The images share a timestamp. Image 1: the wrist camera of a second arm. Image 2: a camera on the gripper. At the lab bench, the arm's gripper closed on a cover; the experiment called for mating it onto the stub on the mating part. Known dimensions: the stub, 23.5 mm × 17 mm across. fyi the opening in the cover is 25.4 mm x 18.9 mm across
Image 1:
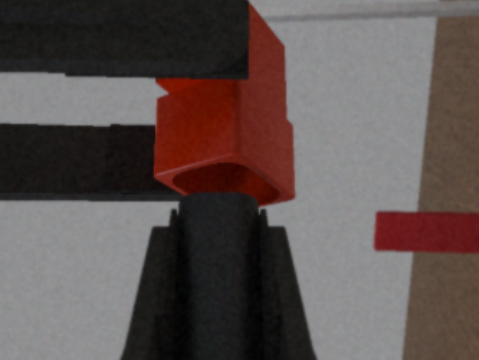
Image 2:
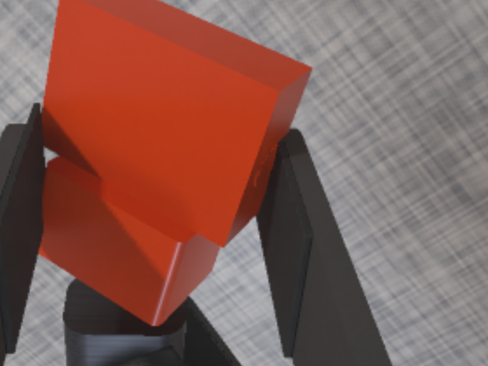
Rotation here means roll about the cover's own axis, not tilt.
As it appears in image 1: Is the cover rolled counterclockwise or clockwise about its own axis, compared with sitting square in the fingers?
Counterclockwise
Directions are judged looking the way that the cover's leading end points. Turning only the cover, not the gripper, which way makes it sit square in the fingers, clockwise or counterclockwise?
Counterclockwise
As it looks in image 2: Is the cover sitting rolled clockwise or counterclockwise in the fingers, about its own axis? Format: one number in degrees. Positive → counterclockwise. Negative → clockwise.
-32
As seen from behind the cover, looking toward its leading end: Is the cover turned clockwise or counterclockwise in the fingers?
Clockwise
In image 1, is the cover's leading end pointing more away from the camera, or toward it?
Toward
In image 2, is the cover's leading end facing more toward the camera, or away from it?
Away
